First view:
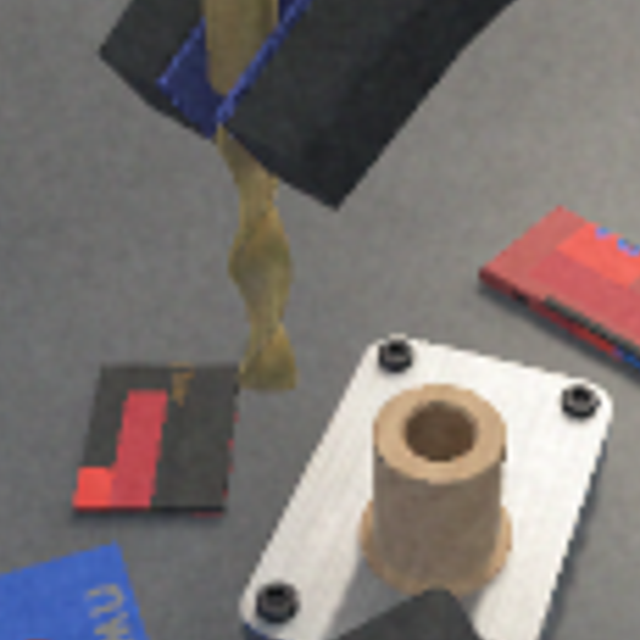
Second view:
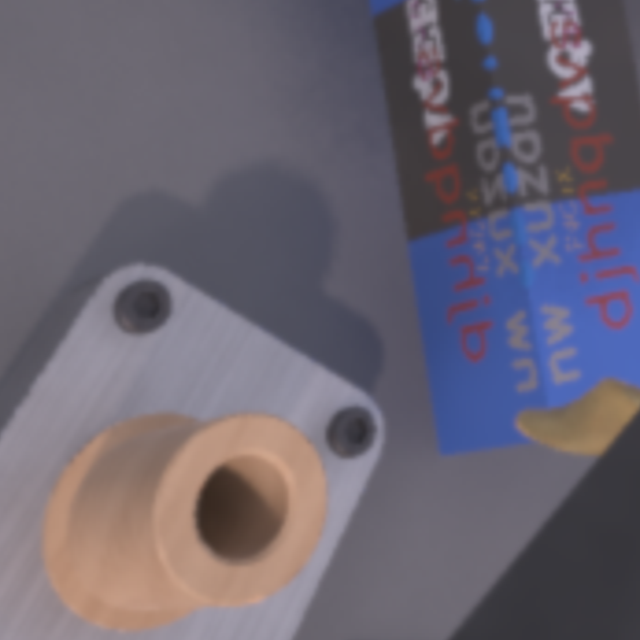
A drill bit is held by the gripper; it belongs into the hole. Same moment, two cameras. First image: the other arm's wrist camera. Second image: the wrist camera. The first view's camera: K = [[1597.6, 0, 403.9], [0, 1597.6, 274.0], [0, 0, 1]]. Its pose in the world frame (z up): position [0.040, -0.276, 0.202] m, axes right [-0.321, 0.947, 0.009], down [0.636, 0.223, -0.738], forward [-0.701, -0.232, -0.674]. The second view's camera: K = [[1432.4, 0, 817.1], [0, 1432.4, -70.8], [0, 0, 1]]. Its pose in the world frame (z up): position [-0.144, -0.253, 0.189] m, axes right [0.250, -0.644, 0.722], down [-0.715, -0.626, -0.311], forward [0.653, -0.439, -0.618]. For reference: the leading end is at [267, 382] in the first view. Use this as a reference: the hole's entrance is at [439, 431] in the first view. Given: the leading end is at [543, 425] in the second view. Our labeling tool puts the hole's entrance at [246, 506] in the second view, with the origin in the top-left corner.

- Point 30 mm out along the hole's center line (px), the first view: [444, 272]
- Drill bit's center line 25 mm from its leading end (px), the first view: [256, 234]
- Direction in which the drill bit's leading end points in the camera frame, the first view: [-0.01, 0.74, 0.67]
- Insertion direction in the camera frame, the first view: [-0.01, 0.74, 0.67]
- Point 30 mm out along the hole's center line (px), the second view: [402, 486]
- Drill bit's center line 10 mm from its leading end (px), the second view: [601, 416]
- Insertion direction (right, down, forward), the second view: [-0.72, 0.31, 0.62]
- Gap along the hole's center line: 19 mm
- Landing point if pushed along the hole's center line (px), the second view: [444, 441]
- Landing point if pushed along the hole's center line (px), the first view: [274, 482]

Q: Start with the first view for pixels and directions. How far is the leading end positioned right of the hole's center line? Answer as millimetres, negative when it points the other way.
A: -23

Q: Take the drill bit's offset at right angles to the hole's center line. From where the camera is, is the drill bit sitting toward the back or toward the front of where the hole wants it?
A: front

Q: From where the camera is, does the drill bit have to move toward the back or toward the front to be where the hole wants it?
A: back

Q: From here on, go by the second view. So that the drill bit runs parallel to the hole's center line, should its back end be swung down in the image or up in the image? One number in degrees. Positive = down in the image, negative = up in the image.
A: 0
